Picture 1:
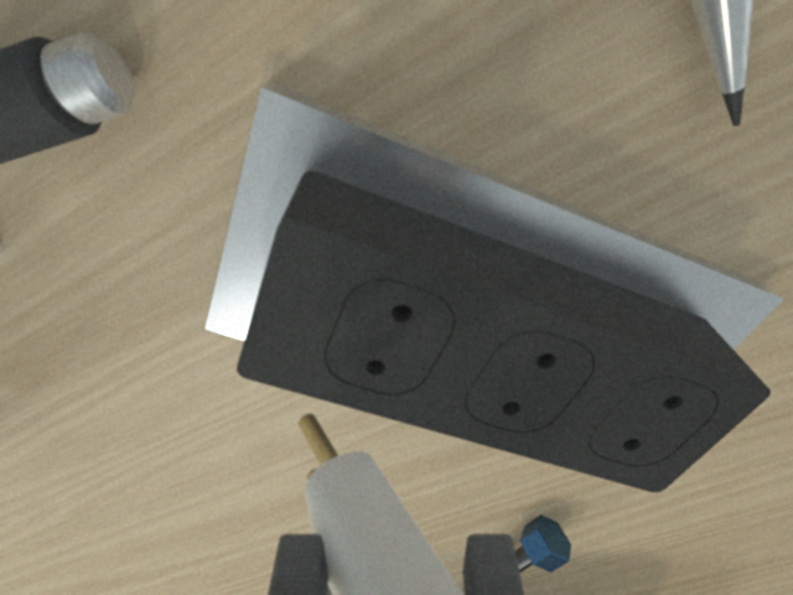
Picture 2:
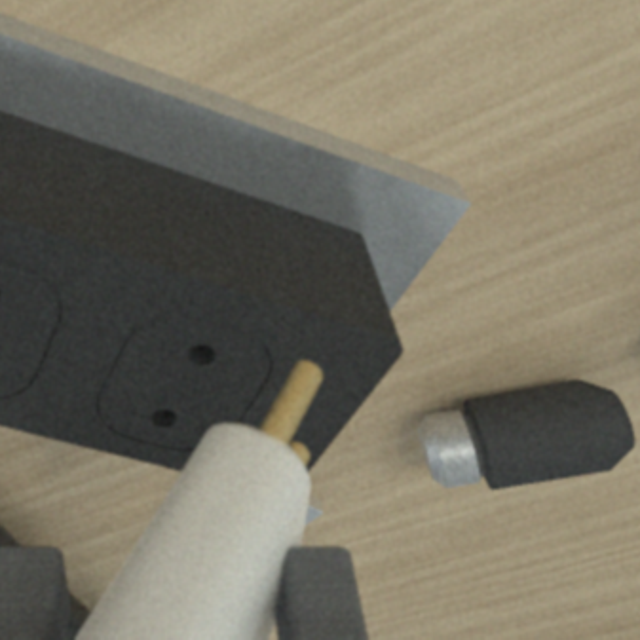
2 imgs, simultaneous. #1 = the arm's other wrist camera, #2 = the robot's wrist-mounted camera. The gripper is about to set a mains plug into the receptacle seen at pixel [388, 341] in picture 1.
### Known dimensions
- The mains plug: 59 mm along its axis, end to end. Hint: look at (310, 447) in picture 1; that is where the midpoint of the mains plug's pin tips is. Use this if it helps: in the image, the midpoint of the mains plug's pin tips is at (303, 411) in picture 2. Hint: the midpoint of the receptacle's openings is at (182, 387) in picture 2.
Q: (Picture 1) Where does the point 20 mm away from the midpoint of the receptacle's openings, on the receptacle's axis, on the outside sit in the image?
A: (386, 397)

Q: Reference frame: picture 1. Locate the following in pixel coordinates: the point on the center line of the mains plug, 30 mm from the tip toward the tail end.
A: (366, 551)

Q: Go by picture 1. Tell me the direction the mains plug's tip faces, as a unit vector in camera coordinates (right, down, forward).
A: [-0.50, -0.46, 0.74]

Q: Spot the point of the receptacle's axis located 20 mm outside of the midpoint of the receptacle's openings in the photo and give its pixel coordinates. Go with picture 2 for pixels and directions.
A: (183, 478)

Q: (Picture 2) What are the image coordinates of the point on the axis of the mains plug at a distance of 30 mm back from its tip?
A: (217, 575)

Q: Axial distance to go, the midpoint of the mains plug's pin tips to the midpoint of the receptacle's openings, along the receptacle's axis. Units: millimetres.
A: 20.0 mm

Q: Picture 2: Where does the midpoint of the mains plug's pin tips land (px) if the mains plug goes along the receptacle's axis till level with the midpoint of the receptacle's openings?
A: (287, 323)

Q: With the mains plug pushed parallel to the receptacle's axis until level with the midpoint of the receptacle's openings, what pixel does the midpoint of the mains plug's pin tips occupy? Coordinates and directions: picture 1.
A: (320, 389)

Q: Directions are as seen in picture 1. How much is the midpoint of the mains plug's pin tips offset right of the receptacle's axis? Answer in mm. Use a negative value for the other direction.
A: -16.5

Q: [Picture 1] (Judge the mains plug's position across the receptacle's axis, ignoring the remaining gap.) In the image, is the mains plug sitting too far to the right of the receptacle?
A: No

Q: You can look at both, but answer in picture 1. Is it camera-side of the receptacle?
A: No.

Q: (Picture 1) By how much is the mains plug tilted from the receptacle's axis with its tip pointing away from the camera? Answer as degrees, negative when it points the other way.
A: 6

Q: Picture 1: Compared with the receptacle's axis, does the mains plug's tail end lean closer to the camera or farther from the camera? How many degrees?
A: Closer, 6 degrees

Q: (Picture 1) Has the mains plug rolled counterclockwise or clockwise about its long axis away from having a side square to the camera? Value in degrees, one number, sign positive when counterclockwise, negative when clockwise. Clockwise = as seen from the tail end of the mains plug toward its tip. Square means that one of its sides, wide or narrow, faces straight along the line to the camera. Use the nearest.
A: -13

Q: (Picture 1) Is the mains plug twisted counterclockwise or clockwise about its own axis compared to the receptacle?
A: Counterclockwise

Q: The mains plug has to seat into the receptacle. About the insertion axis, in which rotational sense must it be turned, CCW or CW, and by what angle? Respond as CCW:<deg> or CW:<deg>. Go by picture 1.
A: CW:22

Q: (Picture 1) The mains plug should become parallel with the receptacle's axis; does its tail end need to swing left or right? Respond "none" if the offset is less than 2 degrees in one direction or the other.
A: Left

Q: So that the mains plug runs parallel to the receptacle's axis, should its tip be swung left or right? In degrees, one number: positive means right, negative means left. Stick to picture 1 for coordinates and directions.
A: 29

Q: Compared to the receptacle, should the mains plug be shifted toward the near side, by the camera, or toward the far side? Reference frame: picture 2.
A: Toward the far side, 14.7 mm.

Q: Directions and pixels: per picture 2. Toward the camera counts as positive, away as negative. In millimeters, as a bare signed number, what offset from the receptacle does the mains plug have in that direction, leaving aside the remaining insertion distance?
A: 14.7
